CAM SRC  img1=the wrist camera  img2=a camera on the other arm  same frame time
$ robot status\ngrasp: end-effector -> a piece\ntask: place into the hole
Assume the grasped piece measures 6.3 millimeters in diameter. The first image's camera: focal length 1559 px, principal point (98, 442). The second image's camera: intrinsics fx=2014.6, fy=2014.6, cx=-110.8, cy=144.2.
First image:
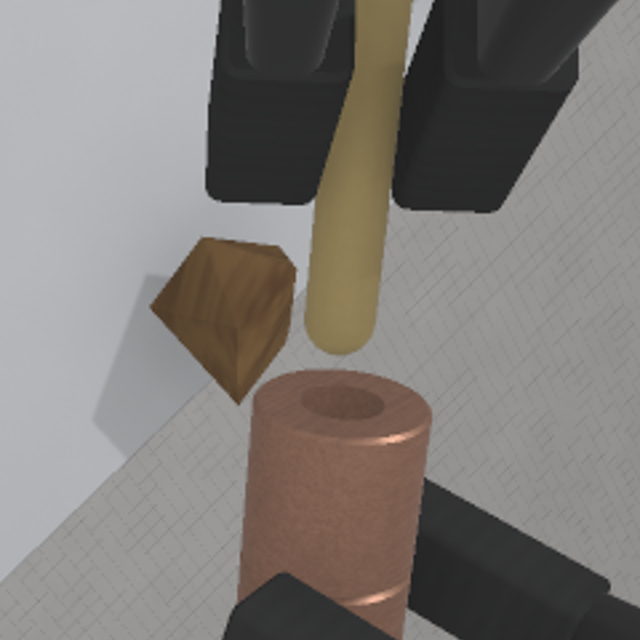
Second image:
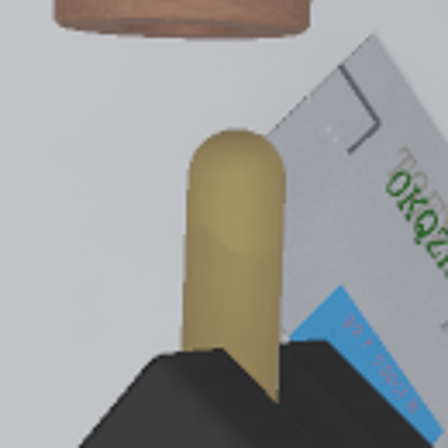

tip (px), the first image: (336, 352)
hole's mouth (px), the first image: (342, 402)
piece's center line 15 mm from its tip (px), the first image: (353, 188)
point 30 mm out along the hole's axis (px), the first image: (377, 77)
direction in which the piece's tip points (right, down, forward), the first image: [-0.03, 0.90, 0.43]
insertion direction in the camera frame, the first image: [-0.03, 0.90, 0.43]
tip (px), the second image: (238, 129)
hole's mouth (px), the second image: (180, 29)
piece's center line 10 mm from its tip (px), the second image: (232, 284)
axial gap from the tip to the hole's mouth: 6.4 mm
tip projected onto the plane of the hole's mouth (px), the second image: (242, 30)
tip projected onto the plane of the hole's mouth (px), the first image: (329, 418)

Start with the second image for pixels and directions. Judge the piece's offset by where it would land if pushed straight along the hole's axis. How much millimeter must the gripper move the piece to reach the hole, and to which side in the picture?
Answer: 4.0 mm to the left

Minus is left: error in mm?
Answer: 4.0 mm

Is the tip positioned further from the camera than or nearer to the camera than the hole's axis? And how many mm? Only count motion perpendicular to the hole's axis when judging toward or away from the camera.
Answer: 0.3 mm nearer

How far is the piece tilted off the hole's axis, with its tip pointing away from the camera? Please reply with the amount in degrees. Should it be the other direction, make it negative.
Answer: 0

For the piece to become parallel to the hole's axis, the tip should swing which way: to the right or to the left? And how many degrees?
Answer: 0°
